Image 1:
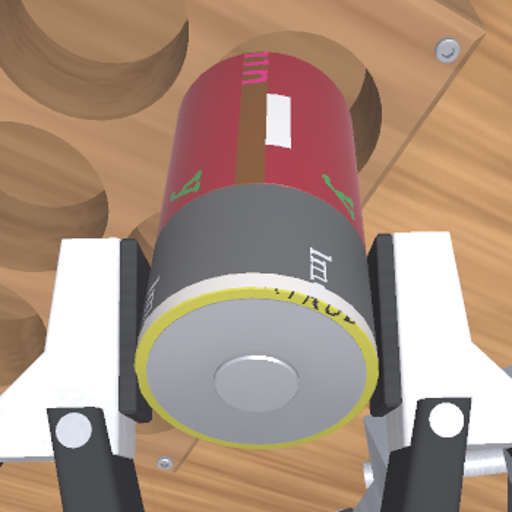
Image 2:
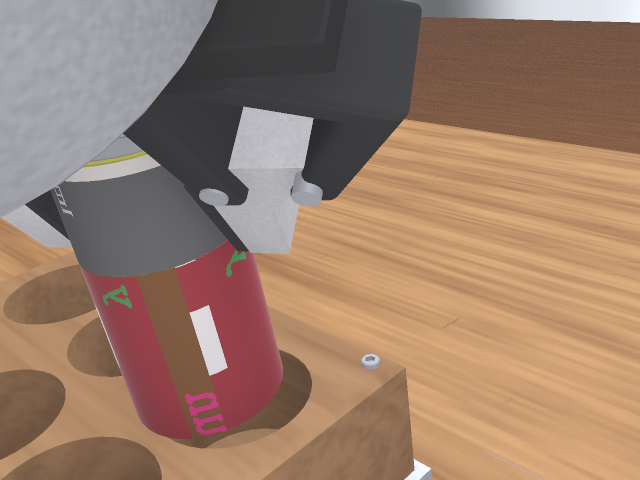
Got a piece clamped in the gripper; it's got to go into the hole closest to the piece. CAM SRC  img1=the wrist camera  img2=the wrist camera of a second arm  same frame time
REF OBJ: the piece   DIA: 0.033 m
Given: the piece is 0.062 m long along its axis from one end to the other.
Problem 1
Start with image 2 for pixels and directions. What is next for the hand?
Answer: Swing the piece's back end 4 degrees to the right and 2 degrees away from the viewer, pivoting on its tip. Shift the piece 4.4 mm to the right and 1.6 mm toward the viewer. Then slide it straight in.
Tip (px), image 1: (264, 134)
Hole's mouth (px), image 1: (288, 124)
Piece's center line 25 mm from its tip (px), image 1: (262, 215)
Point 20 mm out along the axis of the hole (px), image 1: (293, 179)
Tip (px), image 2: (210, 385)
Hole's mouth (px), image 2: (232, 392)
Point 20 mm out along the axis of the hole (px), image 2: (216, 315)
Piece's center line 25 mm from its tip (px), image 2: (180, 291)
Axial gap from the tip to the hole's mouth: 2.1 mm
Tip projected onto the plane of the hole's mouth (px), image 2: (212, 393)
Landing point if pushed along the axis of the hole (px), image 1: (264, 128)
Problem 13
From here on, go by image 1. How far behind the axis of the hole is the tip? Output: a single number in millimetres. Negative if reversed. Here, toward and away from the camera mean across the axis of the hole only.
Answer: 0.6
